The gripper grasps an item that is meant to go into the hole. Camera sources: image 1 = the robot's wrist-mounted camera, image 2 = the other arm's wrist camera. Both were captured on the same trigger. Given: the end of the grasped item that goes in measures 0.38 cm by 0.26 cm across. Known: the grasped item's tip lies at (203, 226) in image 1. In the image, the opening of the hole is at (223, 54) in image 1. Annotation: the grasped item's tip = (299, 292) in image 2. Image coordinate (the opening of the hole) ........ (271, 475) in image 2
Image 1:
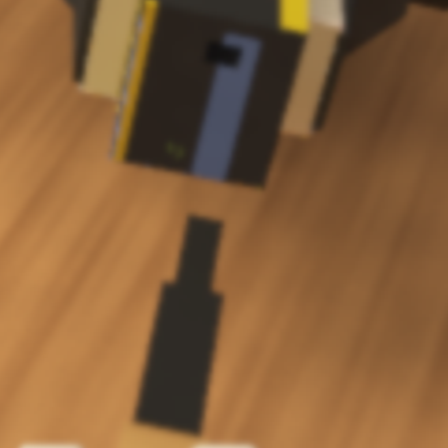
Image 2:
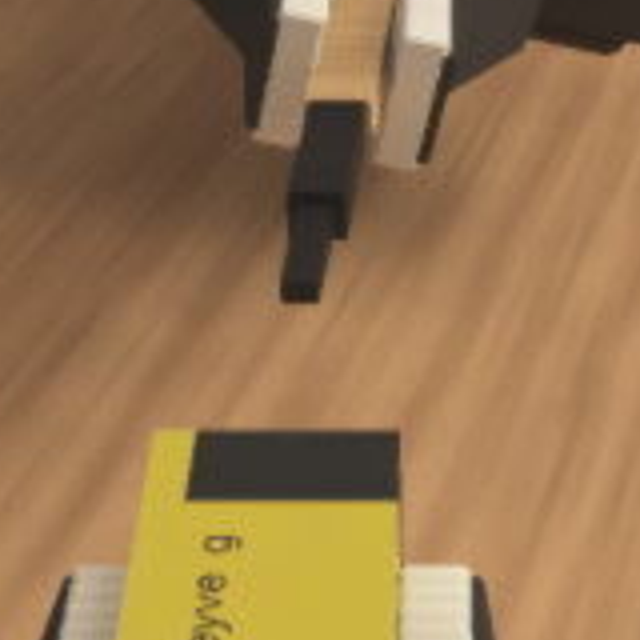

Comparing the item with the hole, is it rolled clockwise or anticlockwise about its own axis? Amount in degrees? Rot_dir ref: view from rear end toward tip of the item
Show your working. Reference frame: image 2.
Across its tip, its midline runs from (279, 292) to (319, 293)
Matched to the hole, that would run from (279, 292) to (319, 293)
So it's rolled about 0°
Answer: 0°
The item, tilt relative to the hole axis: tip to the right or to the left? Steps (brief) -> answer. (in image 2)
Tip at (299, 292)
50 mm back along its center line: (352, 60)
If it were straight, that would be at (327, 56)
The difference has a component of 25.5 px to the right
At about 8.39 px/mm, that's 25.5 / 8.39 = 3.0 mm
Its rear end leans asin(3.0 / 50) = 3° that way, so its tip points to the left
Answer: left
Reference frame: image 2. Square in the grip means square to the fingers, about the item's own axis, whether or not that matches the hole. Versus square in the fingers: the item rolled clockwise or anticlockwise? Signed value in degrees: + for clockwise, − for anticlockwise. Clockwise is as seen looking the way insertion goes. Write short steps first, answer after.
Across its tip, its midline runs from (279, 292) to (319, 293)
Square in the fingers, that would run from (280, 288) to (318, 297)
So it's rolled about 13° clockwise
Answer: 13
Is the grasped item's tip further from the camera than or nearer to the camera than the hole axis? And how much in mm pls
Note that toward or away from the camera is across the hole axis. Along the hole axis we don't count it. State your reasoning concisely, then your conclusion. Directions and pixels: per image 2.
Image 2: tip at (299, 292), hole at (271, 475)
Image 1: tip at (203, 226), hole at (223, 54)
Let g be the gap along the axis, d the offset away from image 2's camera, and s the offset to the right in image 2
s ≈ 0.6 mm
In image 2 it looks 17.8 mm out along the axis: 0.65 g - 0.76 d = 17.8
In image 1 it looks 18.1 mm out along the axis: 0.5 g + 0.87 d + 0.01 s = 18.1
Solving: g = 30.9 mm, d = 3.0 mm
Answer: 3.0 mm further
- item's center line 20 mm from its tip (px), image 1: (181, 347)
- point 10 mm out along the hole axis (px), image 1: (219, 98)
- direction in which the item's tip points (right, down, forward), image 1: [0.06, -0.66, 0.75]
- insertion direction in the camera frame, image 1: [0.00, -0.66, 0.75]
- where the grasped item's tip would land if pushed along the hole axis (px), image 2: (275, 503)
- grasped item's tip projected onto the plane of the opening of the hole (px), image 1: (216, 76)
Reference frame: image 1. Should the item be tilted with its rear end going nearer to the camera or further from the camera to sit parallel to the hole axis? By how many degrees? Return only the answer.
0°
